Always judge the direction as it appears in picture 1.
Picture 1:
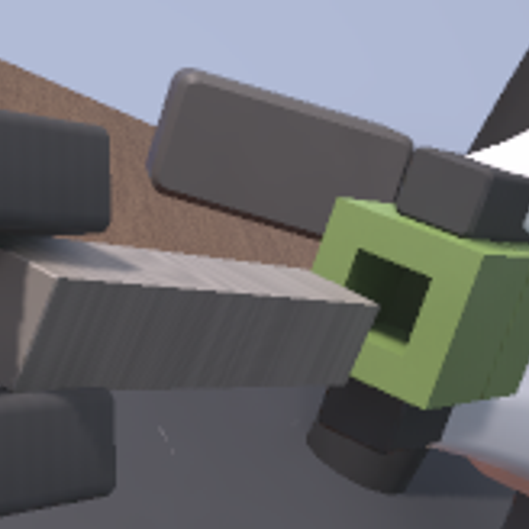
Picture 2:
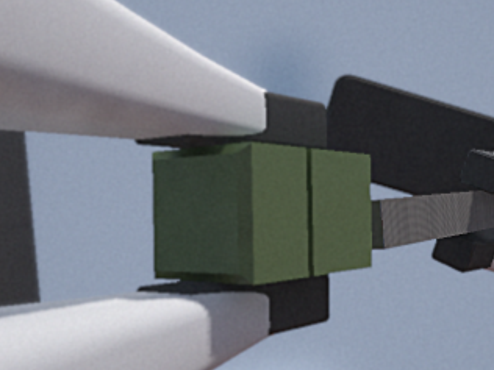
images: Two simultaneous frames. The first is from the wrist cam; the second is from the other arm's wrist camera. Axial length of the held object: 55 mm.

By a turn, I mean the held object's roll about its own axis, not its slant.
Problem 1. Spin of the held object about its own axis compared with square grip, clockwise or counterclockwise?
clockwise
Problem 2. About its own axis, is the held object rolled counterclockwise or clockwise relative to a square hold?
clockwise
